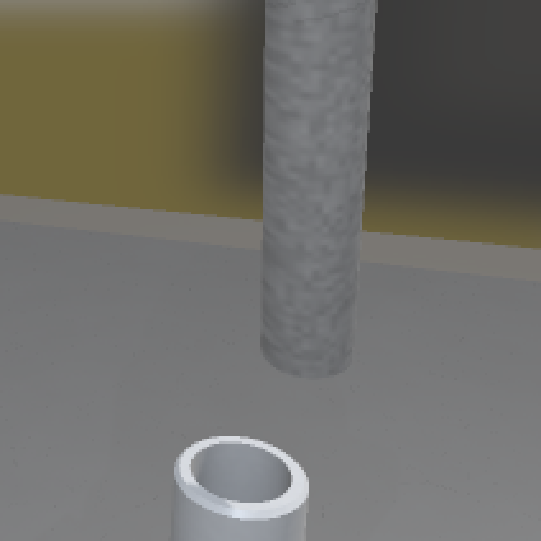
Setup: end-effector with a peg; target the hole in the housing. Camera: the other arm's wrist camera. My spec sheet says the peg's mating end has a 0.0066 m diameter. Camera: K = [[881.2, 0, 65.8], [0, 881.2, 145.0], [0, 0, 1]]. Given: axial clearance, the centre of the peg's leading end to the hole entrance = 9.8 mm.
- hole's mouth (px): [240, 471]
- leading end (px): [306, 349]
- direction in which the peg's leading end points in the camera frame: [0.08, 0.91, 0.40]
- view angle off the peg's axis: 53.6 degrees
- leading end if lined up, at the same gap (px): [249, 352]
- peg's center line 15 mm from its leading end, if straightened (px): [324, 152]

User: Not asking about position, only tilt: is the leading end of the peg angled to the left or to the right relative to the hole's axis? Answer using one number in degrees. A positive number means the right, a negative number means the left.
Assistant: +2.6

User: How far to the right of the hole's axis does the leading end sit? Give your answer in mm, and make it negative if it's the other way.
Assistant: +4.0

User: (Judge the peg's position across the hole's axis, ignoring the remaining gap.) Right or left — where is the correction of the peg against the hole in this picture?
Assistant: Left

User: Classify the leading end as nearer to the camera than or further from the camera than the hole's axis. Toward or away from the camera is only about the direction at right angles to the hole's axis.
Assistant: further

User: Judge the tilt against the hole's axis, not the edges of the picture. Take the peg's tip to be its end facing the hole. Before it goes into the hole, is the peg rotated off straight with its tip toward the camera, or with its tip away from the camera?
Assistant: It's rotated with its tip away from the camera.
